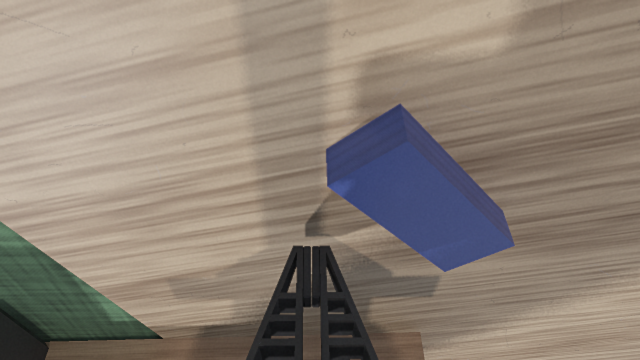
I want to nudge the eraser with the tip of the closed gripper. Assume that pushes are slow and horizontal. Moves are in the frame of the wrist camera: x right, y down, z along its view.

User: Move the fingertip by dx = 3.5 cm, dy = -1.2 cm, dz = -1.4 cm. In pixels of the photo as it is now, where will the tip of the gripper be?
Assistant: (438, 214)

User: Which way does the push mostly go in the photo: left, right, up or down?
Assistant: right

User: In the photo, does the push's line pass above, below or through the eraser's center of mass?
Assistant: Below it

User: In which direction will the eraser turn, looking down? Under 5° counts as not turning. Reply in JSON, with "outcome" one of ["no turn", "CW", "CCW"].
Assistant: {"outcome": "CCW"}

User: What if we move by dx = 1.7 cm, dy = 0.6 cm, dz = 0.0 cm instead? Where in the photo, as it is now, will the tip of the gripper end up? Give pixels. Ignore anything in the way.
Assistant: (366, 272)
